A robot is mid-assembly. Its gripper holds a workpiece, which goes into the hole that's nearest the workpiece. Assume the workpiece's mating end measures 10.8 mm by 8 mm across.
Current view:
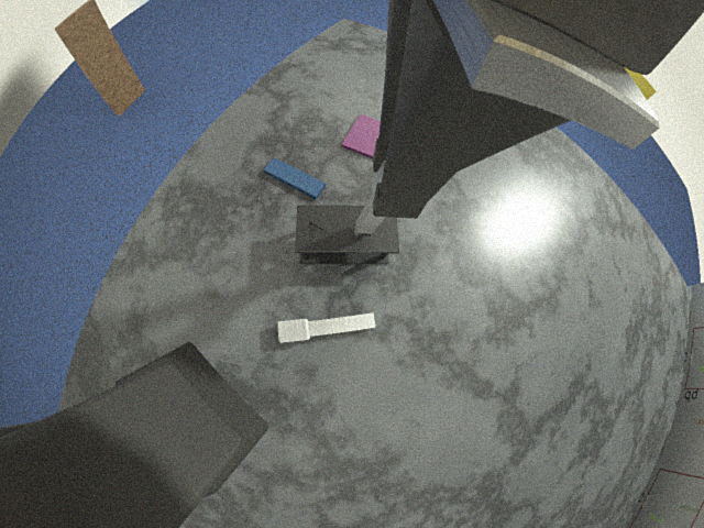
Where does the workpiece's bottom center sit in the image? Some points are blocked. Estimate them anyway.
[363, 227]

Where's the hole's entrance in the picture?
[362, 230]

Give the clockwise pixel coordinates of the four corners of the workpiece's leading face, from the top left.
[356, 222], [370, 223], [370, 233], [356, 231]

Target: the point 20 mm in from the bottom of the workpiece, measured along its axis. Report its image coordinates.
[371, 216]

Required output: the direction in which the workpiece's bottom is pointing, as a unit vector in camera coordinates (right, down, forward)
[-0.20, 0.21, 0.96]

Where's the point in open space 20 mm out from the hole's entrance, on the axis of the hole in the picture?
[366, 218]

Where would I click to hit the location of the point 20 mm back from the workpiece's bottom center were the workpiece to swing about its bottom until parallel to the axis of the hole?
[367, 215]

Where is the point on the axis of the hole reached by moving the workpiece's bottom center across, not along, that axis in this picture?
[363, 227]

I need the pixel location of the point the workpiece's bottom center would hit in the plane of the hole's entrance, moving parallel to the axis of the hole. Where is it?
[362, 230]

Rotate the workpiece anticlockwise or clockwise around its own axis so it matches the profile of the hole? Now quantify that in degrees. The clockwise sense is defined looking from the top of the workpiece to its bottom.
anticlockwise, 2.7 degrees

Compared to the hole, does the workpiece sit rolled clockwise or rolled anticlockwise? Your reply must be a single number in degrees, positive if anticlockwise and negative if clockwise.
-2.7

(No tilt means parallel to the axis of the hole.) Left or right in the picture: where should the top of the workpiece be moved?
Left
